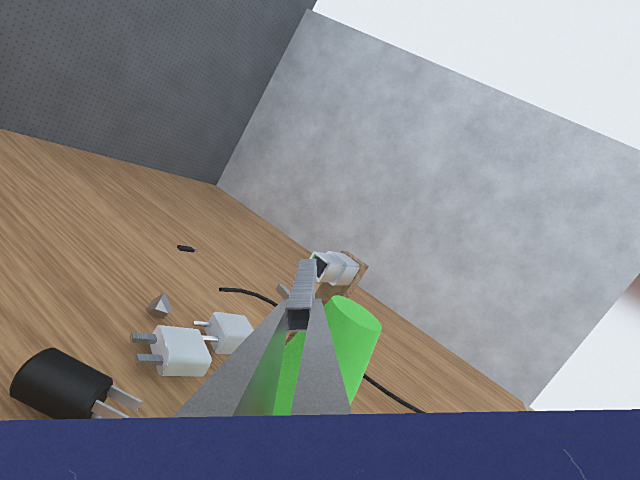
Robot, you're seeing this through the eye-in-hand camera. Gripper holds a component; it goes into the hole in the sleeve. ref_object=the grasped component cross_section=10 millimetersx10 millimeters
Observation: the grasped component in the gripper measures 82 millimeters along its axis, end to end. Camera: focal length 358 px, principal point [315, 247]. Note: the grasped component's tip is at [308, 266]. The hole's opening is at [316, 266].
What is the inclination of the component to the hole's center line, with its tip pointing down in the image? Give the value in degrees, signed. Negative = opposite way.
-15
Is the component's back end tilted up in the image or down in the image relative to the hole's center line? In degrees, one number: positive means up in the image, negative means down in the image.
-15
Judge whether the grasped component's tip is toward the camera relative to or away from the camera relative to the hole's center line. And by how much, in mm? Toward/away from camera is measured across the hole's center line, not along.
Toward, 2.5 mm
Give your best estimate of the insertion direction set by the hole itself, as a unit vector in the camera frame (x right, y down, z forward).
[0.50, 0.09, 0.86]
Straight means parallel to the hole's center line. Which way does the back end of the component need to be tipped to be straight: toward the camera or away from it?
The back end needs to be tipped away from the camera.
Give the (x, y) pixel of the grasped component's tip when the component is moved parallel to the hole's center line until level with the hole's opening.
[319, 267]
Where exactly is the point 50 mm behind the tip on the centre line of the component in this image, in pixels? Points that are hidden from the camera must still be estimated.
[303, 293]
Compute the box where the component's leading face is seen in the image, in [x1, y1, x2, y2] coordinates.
[300, 258, 317, 274]
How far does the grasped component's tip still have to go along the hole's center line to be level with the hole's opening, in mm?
13.9 mm
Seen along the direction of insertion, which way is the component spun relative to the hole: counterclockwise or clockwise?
It's spun counterclockwise.
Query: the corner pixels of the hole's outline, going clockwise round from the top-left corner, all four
[314, 255], [326, 264], [318, 278], [306, 268]
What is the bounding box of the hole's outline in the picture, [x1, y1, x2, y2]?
[306, 255, 326, 278]
